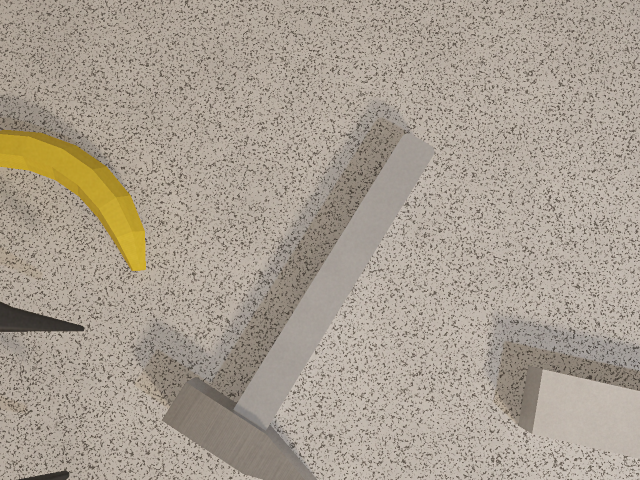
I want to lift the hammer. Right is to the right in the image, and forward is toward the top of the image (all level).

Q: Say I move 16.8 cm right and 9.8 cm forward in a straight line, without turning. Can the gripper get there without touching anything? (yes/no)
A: yes
